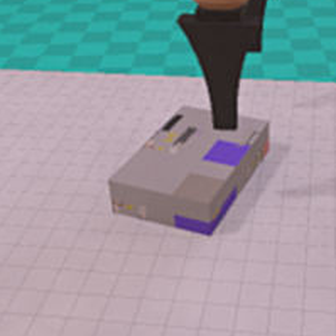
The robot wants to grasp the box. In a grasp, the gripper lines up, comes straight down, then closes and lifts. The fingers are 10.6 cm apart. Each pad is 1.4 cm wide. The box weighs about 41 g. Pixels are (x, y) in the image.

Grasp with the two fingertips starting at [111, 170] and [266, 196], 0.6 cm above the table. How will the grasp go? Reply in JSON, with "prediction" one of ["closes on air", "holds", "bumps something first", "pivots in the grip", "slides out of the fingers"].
{"prediction": "holds"}
